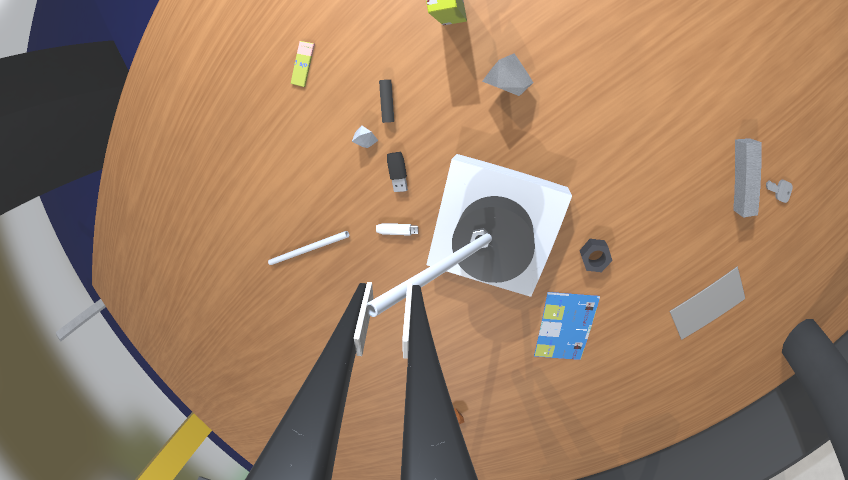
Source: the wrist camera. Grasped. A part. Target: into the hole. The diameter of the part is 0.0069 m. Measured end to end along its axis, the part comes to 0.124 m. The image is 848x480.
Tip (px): [487, 238]
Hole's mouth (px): [480, 239]
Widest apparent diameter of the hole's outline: 11 px
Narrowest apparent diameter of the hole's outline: 10 px
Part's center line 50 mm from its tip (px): [453, 259]
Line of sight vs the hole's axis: 25°
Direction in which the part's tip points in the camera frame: [0.55, -0.25, 0.80]
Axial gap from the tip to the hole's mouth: 0.3 cm
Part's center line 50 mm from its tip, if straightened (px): [480, 272]
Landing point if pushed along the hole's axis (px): [487, 236]
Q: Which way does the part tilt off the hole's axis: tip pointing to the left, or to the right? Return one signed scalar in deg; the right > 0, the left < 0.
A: 20
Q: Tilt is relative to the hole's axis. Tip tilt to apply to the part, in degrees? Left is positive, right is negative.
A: +20°
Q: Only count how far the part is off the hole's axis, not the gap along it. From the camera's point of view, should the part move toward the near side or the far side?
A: Toward the far side.
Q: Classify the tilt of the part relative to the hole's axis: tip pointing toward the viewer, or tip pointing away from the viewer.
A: Away
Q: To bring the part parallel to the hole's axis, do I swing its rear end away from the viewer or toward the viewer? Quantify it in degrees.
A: Away, 4°
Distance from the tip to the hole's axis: 0.6 cm
